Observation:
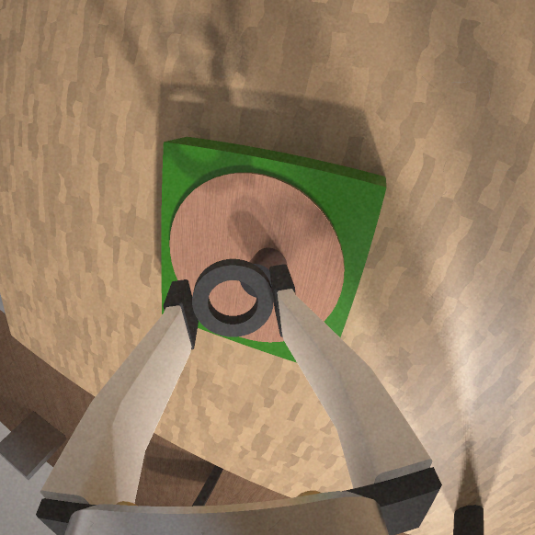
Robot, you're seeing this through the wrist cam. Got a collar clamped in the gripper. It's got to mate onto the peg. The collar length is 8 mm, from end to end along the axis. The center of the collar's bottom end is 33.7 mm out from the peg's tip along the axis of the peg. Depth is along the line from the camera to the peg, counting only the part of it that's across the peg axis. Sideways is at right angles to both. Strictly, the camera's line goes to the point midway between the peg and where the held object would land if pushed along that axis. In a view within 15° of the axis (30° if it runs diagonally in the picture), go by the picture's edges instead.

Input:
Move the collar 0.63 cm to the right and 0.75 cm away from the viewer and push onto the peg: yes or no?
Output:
No. Swing the collar's rear end 17° to the left and 16° away from the viewer, pivoting on its leading end. Then make that move, and guide it straight on.
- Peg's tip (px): [257, 281]
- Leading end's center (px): [232, 295]
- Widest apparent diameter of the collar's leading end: 78 px
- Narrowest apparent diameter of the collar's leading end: 69 px
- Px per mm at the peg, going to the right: 1.7
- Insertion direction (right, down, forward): [0.39, -0.42, 0.82]
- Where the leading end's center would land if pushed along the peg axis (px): [255, 266]
